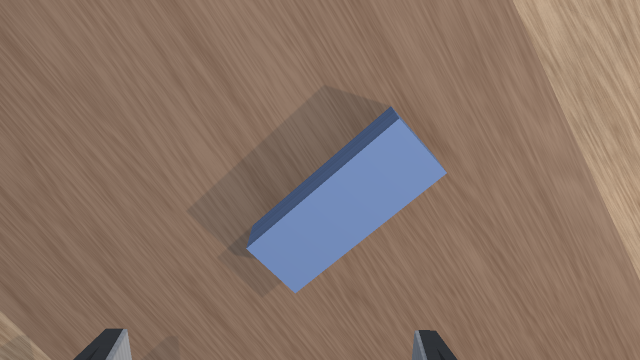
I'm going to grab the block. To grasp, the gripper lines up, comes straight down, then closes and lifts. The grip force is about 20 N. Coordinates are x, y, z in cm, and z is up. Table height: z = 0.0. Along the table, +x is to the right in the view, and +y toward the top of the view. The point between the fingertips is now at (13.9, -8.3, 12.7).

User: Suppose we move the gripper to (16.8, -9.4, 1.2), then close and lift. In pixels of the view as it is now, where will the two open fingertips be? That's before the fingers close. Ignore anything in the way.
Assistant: (283, 205) and (427, 207)

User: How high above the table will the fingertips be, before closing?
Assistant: 1.2 cm

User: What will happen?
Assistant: A finger hits the block on the way in.
